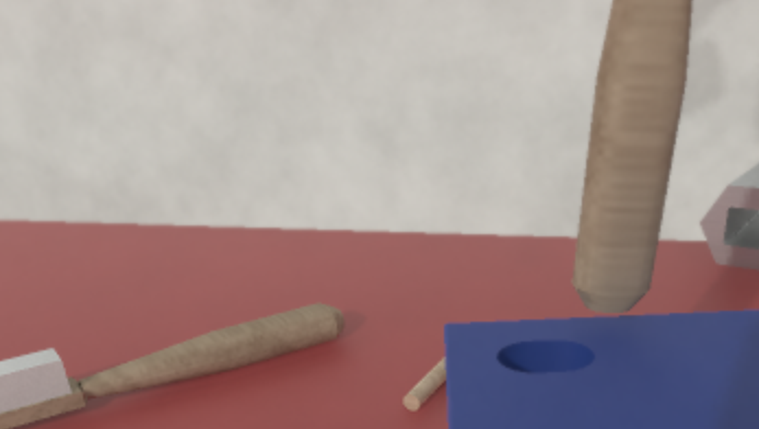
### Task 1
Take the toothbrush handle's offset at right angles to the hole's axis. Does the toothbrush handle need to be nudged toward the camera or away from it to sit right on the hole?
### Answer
Toward it
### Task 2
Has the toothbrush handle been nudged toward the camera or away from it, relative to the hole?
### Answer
Away from it
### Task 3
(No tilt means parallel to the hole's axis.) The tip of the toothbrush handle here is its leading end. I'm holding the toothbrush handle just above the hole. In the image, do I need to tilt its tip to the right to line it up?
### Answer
Yes
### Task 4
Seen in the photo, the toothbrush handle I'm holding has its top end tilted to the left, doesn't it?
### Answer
No
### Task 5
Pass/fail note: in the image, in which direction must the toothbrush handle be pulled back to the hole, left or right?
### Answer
Left
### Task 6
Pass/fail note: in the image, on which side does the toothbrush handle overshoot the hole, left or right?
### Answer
Right
